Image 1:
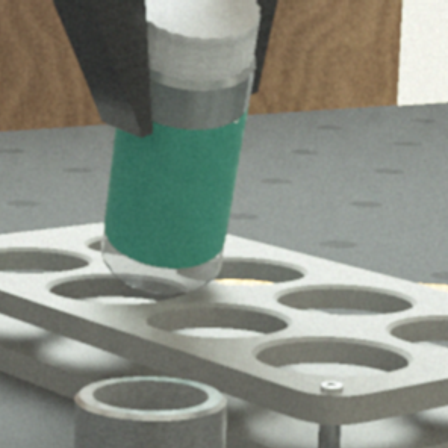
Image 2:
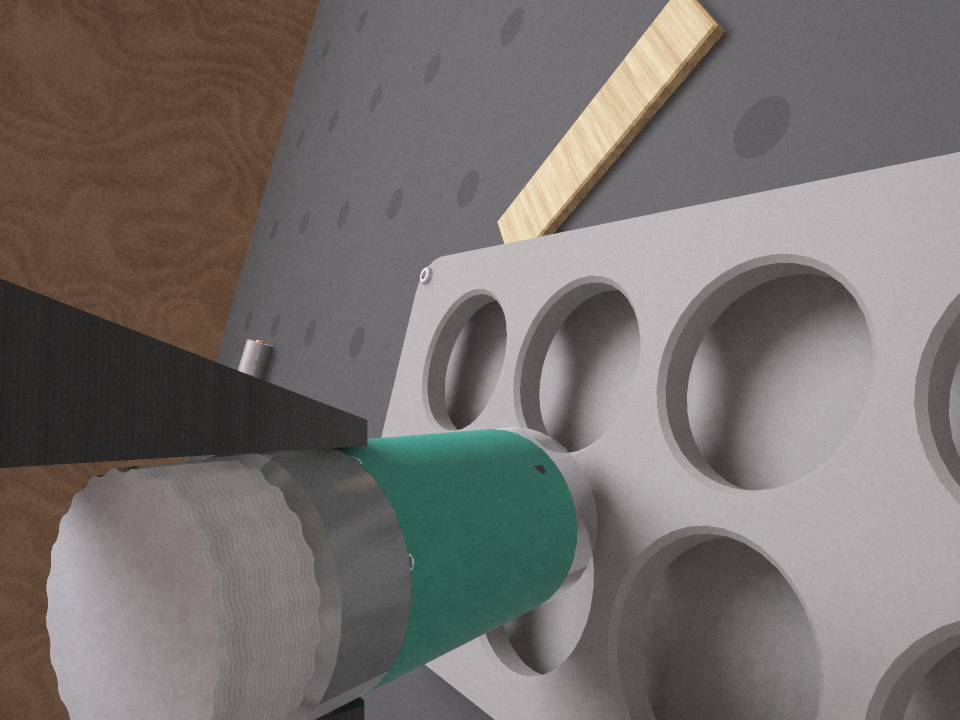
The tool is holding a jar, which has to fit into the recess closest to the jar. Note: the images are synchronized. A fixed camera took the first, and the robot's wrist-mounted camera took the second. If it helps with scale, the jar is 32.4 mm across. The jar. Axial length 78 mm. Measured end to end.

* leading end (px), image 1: (160, 261)
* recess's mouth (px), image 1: (116, 287)
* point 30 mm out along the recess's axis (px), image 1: (117, 175)
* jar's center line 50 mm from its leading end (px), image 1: (183, 103)
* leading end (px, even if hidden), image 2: (523, 512)
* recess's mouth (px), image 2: (526, 577)
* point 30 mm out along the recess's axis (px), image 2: (391, 562)
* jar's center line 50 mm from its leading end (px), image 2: (330, 566)
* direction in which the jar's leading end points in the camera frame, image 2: [0.56, 0.03, 0.83]
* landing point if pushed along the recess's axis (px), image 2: (548, 517)
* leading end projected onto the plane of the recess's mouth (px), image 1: (160, 284)

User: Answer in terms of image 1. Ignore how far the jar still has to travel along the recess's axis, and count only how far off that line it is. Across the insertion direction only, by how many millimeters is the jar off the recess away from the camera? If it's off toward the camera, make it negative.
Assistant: +5.1 mm

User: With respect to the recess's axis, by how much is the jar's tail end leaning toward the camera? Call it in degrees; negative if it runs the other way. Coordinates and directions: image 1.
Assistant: 25

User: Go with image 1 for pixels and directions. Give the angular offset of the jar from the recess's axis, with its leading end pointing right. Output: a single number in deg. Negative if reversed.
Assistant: -5

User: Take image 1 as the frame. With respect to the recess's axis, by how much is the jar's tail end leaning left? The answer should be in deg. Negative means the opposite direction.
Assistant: -5

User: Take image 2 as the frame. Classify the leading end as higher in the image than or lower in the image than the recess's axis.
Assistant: higher

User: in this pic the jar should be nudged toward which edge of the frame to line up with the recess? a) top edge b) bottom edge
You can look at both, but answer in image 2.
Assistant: b

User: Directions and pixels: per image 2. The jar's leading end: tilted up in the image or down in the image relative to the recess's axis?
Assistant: up
